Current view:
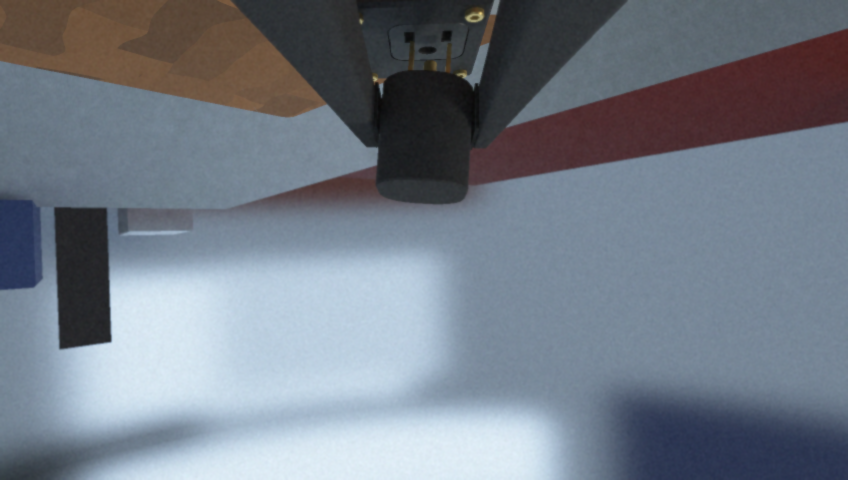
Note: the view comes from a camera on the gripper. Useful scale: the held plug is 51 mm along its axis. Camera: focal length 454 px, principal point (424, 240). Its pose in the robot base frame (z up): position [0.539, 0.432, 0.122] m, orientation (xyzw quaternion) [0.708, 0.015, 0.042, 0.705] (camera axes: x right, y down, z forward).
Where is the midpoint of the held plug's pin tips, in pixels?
(430, 54)
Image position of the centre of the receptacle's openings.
(427, 43)
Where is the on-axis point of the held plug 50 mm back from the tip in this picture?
(421, 191)
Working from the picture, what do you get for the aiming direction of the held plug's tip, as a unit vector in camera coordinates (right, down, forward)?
[0.06, -0.99, 0.11]
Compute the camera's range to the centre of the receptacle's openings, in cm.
17.5 cm
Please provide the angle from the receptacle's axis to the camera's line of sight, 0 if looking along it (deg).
66°
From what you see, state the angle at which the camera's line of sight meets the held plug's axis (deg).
61°
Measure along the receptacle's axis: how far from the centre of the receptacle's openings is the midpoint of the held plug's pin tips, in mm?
3.3 mm
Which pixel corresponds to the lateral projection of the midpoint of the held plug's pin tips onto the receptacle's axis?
(428, 52)
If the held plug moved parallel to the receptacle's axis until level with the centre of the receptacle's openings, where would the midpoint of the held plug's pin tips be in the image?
(430, 44)
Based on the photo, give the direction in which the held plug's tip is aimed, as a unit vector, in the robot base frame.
[0.11, -0.10, -0.99]
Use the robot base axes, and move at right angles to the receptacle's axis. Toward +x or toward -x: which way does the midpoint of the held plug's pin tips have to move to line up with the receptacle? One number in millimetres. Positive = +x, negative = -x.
-1.0
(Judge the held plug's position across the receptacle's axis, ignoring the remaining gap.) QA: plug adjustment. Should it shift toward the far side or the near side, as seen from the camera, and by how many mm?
Near side, 1.2 mm
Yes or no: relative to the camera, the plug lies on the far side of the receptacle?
Yes
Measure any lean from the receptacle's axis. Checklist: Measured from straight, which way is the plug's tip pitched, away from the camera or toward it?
The tip is pitched 6° away from the camera.
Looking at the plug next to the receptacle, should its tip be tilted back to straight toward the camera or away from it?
Its tip should be tilted back toward the camera.
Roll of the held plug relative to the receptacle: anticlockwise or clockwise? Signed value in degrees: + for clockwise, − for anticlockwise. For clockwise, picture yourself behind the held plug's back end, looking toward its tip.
-1
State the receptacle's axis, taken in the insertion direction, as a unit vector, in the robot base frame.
[0.00, 0.00, -1.00]
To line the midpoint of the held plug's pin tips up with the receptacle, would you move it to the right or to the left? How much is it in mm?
Left, 0.9 mm
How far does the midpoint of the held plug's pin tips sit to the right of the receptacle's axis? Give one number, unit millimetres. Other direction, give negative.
0.9
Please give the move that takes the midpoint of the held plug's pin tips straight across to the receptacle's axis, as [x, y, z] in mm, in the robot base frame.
[-1.0, 1.1, 0.0]
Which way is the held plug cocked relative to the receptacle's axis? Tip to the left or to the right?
Right
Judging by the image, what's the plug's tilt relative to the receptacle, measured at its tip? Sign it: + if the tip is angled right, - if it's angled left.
6°
